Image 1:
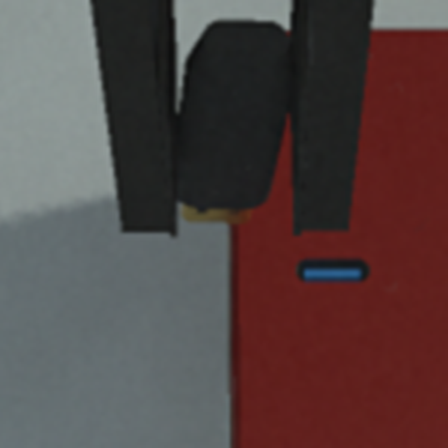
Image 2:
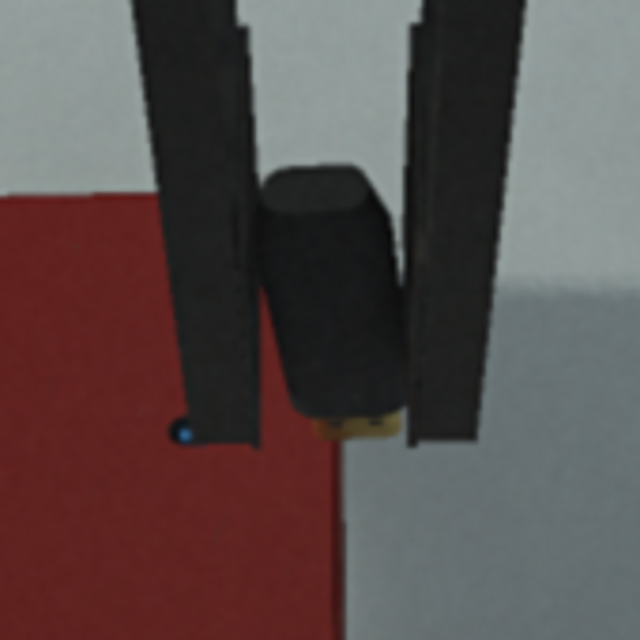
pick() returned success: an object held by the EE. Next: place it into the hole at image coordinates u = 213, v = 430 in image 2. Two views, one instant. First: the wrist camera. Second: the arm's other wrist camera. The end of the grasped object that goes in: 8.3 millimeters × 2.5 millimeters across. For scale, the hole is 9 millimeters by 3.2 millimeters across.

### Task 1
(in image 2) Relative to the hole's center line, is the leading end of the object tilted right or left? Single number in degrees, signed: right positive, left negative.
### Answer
4.1
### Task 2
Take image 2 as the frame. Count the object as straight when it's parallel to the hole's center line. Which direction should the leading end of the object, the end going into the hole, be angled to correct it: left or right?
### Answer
left
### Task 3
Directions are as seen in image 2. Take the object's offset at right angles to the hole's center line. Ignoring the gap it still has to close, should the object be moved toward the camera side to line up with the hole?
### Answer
No
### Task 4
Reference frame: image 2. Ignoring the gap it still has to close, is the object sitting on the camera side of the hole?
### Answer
Yes
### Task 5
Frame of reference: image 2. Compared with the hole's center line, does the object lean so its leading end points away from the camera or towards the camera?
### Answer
Towards
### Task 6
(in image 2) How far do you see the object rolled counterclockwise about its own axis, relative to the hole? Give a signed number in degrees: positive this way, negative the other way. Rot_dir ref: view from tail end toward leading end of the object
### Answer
0.0
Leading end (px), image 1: [215, 214]
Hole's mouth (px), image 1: [332, 270]
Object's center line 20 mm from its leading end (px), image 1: [229, 133]
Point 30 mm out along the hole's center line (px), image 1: [350, 149]
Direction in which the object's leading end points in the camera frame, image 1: [-0.07, 0.44, 0.90]
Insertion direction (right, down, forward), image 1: [0.00, 0.46, 0.89]
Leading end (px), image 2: [358, 428]
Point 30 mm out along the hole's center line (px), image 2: [189, 269]
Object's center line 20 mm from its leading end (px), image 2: [338, 317]
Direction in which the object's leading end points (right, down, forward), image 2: [0.11, 0.48, 0.87]
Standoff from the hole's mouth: 7.3 mm
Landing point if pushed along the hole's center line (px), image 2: [359, 463]
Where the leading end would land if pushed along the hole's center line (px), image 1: [215, 241]
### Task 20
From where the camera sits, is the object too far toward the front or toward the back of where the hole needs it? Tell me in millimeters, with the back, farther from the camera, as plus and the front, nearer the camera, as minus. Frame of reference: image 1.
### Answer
+2.7 mm
